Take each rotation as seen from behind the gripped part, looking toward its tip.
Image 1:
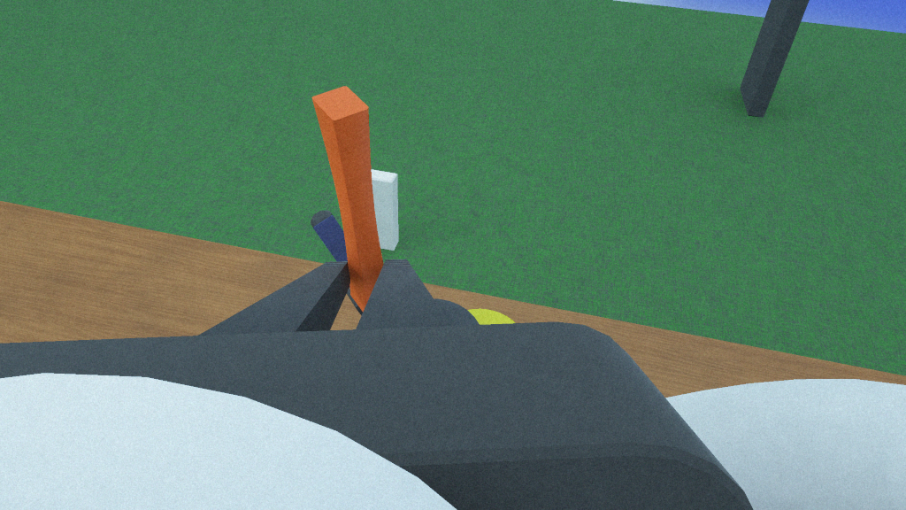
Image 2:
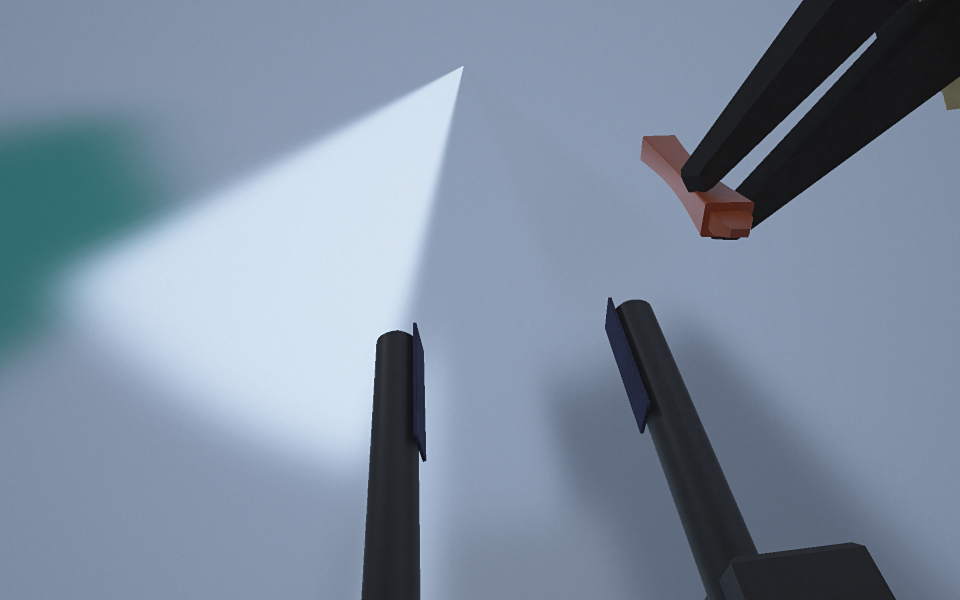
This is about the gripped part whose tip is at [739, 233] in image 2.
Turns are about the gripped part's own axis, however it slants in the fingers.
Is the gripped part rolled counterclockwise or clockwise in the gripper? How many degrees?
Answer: 31° counterclockwise
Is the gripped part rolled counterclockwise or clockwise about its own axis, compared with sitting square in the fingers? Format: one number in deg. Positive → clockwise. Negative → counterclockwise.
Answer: -31
